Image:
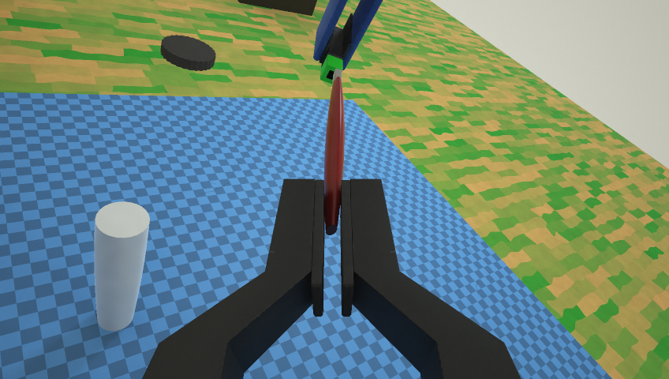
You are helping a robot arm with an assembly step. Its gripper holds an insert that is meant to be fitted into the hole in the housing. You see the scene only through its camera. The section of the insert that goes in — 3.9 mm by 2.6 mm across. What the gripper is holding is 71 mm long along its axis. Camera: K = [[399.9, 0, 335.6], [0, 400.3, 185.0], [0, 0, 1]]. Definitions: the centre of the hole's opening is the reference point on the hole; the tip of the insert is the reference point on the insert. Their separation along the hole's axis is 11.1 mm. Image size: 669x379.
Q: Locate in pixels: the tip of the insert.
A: [337, 73]
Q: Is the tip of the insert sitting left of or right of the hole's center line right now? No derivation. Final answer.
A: Right
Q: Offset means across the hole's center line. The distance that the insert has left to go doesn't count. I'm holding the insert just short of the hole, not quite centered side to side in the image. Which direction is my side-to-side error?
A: Rightward.
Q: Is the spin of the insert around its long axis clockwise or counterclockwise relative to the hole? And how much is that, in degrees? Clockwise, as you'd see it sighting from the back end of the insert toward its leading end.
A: Unclear from this view: probably between 19.0 deg clockwise and 12.0 deg counterclockwise. I'd look again from closer, or from another side.
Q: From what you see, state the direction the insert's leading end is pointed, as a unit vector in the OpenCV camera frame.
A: [0.02, -0.77, 0.64]
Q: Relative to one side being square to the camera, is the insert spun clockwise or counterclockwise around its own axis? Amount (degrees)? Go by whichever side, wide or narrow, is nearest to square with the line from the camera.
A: Unclear from this view: probably between 20.0 deg clockwise and 12.0 deg counterclockwise. A closer look or another angle would help.
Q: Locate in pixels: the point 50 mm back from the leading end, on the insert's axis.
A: [333, 170]
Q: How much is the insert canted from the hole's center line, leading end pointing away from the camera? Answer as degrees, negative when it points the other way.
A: 2.8
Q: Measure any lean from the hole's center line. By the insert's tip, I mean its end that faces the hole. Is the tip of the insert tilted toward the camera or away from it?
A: away
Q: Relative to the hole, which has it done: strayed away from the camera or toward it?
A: toward
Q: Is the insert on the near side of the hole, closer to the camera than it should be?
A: Yes
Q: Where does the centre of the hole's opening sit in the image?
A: [331, 75]
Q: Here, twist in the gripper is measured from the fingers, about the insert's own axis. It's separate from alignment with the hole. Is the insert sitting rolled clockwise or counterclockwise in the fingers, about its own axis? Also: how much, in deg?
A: Unclear from this view: somewhere between 21.0 deg clockwise and 10.0 deg counterclockwise. A closer look or another angle would help.
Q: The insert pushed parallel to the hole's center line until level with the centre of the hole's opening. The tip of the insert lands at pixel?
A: [338, 55]
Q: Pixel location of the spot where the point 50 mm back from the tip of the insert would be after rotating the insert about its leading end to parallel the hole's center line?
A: [332, 175]
